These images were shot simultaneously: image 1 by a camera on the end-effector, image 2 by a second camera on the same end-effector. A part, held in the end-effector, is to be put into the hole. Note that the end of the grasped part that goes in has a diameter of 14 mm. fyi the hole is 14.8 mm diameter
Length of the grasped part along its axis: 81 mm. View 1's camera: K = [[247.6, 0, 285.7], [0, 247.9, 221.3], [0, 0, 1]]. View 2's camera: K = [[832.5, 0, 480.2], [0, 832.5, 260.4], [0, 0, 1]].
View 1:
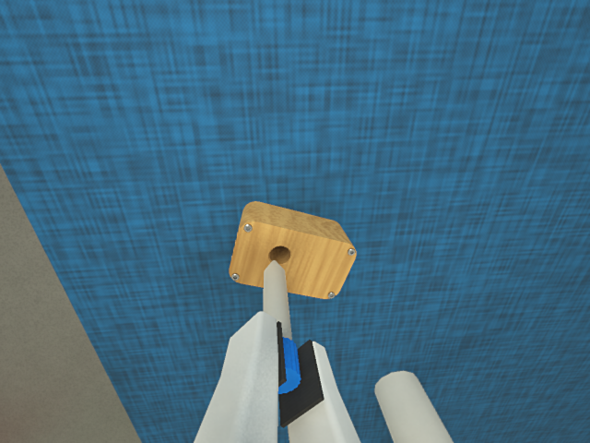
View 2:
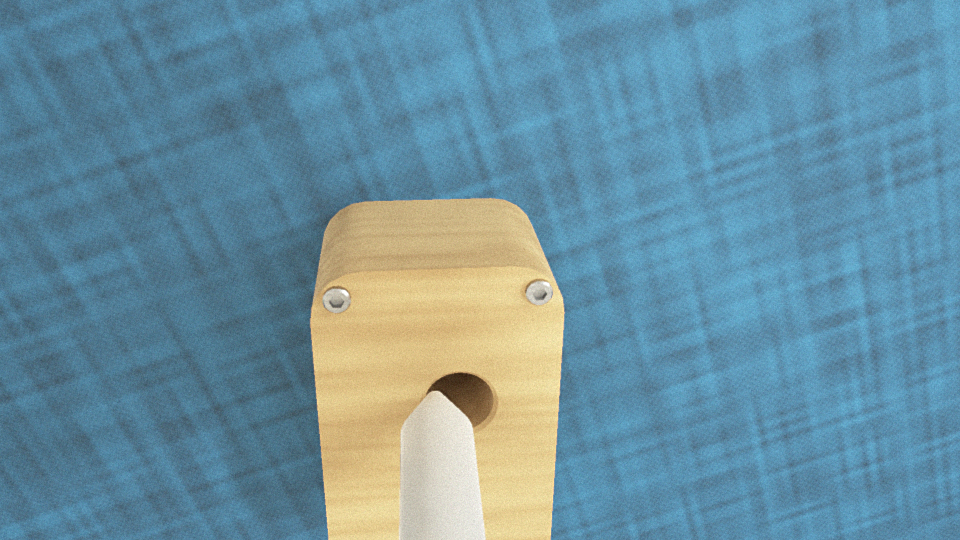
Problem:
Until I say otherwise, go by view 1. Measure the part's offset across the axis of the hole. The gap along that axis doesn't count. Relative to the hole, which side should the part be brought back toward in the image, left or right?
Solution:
Right
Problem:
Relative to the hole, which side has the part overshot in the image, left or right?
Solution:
Left
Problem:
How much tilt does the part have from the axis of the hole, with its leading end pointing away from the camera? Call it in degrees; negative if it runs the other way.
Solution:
-1.4
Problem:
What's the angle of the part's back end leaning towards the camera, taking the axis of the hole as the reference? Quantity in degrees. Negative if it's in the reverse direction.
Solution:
-1.4
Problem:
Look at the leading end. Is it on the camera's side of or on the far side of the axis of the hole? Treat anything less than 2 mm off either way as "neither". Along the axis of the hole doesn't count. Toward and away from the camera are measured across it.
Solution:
Far side
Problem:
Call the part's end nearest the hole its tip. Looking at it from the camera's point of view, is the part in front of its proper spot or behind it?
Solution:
behind
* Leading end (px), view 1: (274, 262)
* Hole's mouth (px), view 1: (280, 256)
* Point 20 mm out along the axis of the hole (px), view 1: (281, 273)
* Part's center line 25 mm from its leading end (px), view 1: (275, 286)
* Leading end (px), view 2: (435, 398)
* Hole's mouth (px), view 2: (459, 404)
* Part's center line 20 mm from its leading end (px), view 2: (438, 459)
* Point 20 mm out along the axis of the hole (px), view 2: (467, 465)
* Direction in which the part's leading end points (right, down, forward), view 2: [-0.08, -0.42, 0.90]
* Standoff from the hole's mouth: 1.5 mm
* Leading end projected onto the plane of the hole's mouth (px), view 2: (434, 393)
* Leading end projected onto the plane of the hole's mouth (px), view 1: (273, 261)
